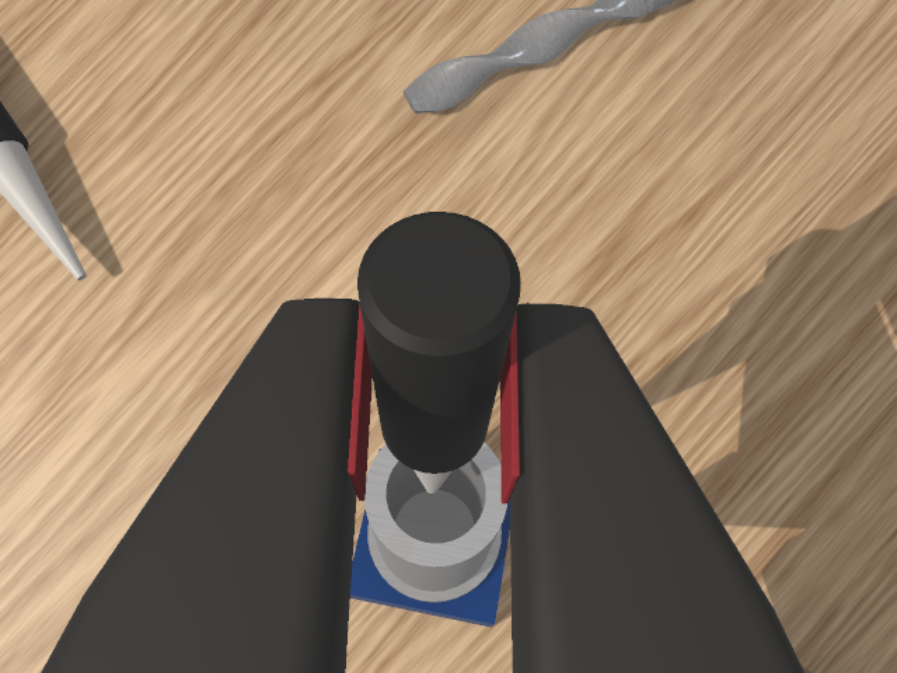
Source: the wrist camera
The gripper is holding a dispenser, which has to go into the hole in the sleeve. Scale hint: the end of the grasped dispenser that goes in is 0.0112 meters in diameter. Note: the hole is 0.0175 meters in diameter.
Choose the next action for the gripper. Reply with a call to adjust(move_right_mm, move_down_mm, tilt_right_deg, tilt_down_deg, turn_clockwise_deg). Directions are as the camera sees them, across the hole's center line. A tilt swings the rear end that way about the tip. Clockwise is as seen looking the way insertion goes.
adjust(0.7, 0.4, 0, 0, 0)

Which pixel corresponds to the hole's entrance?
[436, 492]

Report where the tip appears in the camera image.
[432, 487]

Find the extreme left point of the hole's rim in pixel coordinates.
[386, 492]

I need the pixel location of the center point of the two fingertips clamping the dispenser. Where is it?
[437, 321]

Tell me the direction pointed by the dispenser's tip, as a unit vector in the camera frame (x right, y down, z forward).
[-0.03, 0.41, 0.91]

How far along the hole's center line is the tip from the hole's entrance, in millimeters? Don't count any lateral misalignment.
Hard to tell from nearly end-on: about 0 to 7 mm. A side view would settle it.

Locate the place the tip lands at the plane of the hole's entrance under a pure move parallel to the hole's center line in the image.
[432, 490]

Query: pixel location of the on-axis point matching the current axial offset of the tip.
[436, 489]

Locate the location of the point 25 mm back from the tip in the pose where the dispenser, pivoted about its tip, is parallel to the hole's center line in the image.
[432, 446]
